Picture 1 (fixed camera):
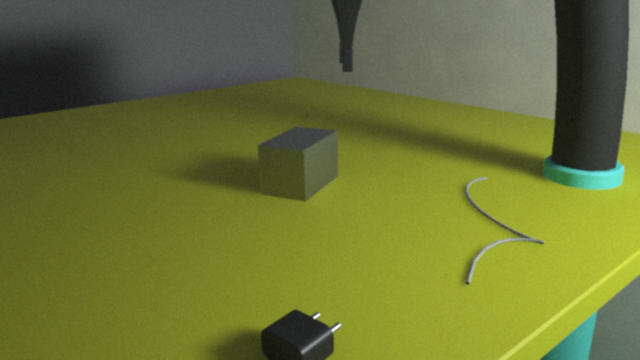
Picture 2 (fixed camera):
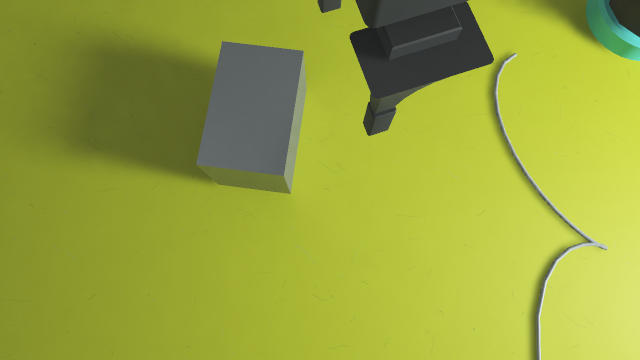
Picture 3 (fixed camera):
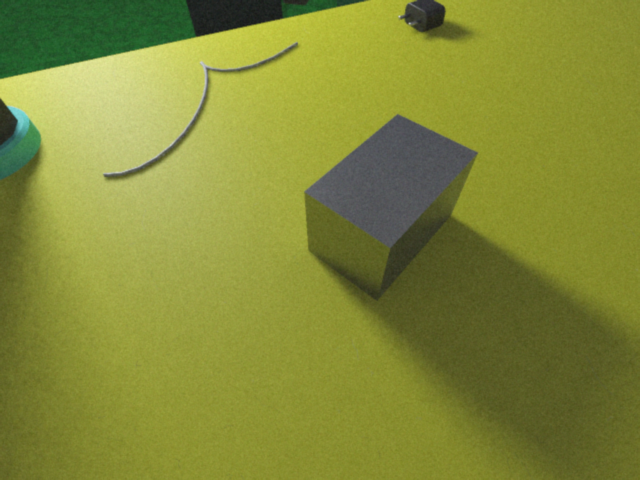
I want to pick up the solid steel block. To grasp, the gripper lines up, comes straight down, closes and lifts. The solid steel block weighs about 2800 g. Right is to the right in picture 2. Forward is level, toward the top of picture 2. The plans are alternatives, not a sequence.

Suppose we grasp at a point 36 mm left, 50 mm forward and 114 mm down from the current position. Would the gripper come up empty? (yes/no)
yes

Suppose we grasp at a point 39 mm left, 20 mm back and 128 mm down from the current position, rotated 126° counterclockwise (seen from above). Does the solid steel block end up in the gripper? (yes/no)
no

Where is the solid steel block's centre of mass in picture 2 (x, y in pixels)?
[258, 121]

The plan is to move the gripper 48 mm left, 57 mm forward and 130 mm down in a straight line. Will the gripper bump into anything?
Yes.

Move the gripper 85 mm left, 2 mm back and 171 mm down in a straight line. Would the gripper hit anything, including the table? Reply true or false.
true

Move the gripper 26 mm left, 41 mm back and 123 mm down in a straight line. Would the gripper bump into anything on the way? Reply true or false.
true
